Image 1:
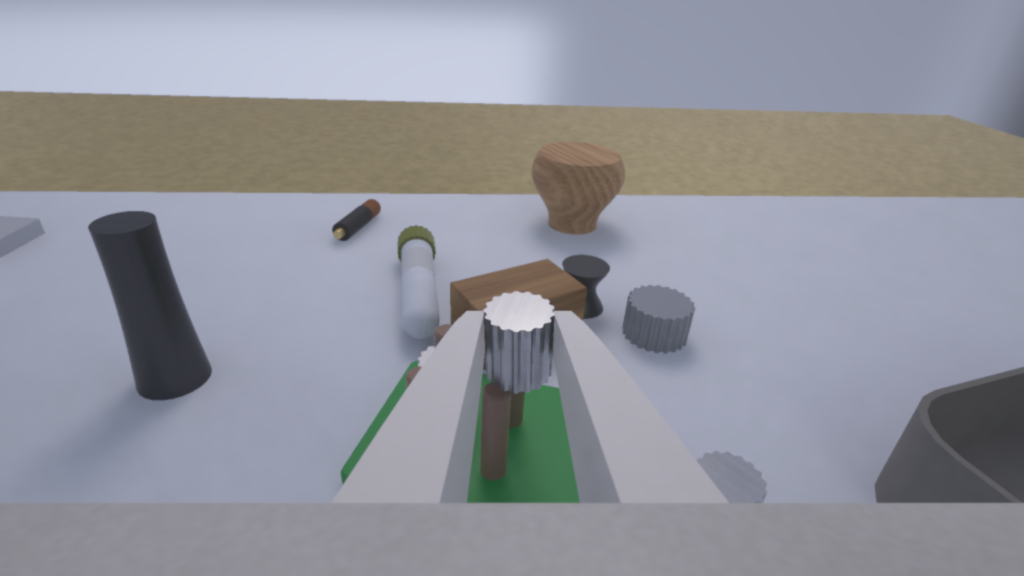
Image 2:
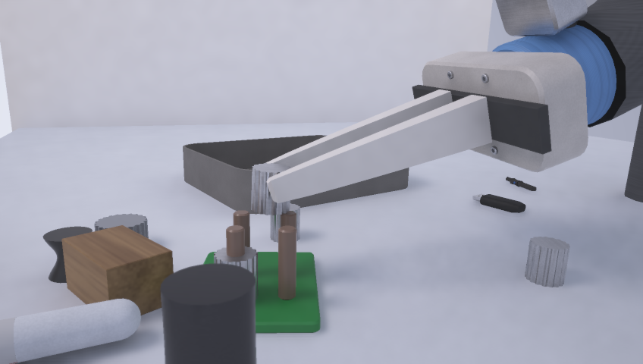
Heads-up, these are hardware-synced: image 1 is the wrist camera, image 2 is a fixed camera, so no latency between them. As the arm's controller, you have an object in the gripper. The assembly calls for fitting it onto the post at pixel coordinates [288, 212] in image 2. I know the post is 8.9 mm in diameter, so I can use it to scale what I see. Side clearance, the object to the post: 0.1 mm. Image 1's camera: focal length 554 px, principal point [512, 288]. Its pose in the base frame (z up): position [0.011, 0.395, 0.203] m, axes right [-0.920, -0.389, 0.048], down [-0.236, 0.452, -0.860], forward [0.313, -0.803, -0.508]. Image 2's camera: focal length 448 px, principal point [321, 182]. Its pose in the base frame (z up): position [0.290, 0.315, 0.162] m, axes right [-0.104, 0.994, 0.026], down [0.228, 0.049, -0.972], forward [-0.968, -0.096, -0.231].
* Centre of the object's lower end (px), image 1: [518, 370]
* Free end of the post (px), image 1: [496, 389]
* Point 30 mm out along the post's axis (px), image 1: [500, 306]
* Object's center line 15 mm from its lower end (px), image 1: [519, 332]
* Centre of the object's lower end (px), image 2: [270, 208]
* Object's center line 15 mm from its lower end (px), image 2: [271, 182]
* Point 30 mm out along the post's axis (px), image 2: [288, 158]
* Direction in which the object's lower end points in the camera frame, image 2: [-0.07, 0.96, 0.27]
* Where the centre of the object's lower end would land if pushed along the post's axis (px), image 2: [270, 210]
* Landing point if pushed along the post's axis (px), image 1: [518, 372]
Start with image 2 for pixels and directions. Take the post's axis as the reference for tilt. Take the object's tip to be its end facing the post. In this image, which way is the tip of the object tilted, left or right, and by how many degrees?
Left, 2.1 degrees
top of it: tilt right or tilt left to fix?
left
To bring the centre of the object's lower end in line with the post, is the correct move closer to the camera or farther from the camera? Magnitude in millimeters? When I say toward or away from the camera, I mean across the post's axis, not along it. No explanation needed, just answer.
4.9 mm closer
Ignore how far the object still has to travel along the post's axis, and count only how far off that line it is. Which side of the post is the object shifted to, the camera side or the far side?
The far side, 4.9 mm.
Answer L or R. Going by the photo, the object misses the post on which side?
L
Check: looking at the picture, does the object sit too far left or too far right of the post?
Too far left
